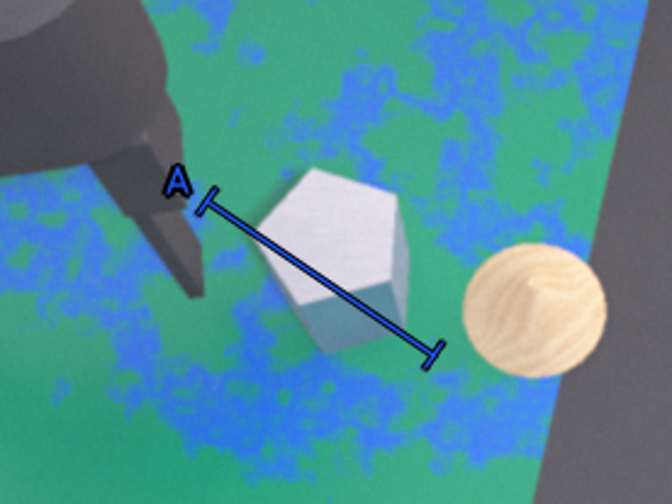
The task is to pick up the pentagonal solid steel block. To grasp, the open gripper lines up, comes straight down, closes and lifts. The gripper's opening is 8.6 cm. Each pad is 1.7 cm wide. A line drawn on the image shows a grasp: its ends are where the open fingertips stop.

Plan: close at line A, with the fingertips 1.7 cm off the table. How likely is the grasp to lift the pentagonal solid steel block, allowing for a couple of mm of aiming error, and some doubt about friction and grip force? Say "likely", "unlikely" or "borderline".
likely
